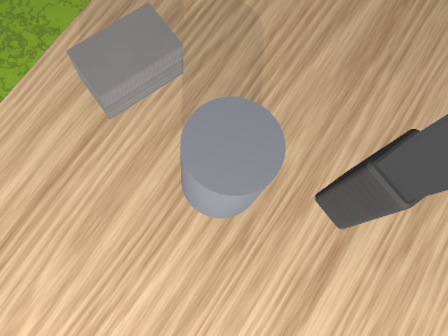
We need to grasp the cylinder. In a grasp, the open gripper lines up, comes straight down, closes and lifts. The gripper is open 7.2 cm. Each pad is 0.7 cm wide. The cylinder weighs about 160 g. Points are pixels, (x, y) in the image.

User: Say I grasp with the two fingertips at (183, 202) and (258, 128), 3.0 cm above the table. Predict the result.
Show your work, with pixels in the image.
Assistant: Way in: clear.
The fingers overlap it by 3.8 cm from their tips.
Width at the pads: 5.6 cm
Once gripped, the pads press on it head-on.
Weight: about 160 g
Center of mass: (225, 165), 0.3 cm horizontally from the middle of where it's gripped
The pads can hold that.
Answer: It's held firmly, and lifts cleanly.
